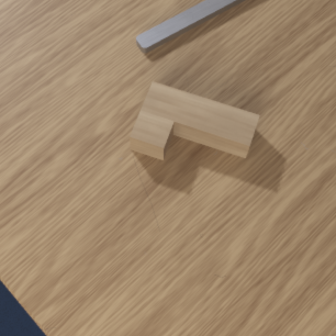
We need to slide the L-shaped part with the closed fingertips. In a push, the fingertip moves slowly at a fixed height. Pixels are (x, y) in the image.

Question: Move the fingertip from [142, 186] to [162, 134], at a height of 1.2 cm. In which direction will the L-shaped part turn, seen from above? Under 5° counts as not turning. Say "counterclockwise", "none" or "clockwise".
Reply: clockwise
